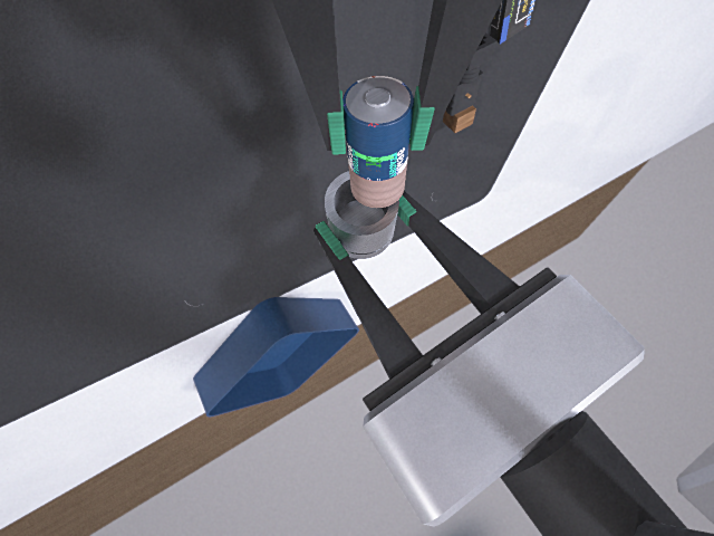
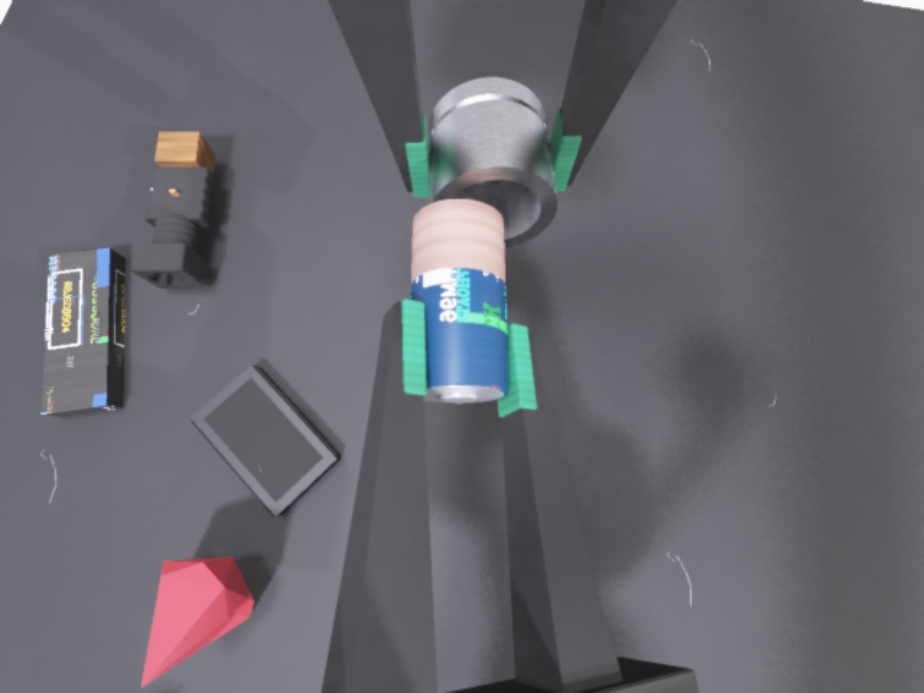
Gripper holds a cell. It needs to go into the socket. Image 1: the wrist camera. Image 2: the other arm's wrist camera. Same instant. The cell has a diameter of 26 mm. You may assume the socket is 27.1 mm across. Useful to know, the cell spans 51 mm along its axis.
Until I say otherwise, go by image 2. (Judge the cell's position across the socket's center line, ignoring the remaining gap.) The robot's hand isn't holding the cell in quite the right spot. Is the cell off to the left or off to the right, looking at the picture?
It's off to the left.

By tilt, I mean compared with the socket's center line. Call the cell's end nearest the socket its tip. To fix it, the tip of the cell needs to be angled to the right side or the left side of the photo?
It needs to be angled to the left side.

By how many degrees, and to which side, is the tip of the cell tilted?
2° to the right

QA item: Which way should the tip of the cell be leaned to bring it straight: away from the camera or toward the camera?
The tip should be leaned 7° away from the camera.

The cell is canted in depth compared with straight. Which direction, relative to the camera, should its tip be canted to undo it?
Away from the camera

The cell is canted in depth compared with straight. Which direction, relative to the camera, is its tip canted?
Toward the camera
